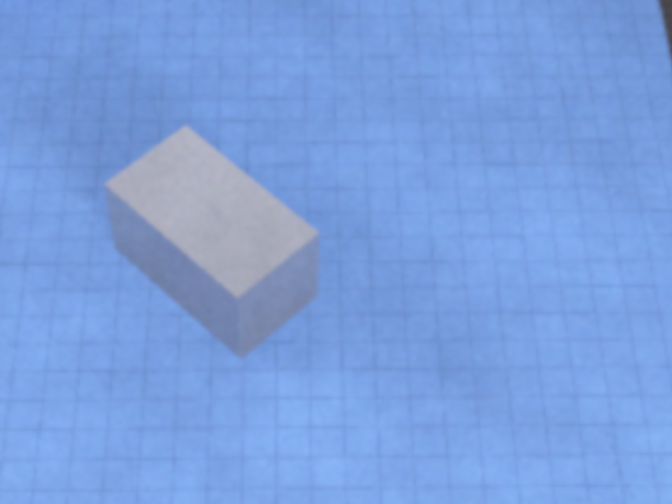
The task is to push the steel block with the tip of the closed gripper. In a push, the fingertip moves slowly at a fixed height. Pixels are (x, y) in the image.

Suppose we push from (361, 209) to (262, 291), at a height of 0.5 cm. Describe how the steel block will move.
It slides, and turns clockwise by about 40° (seen from above).
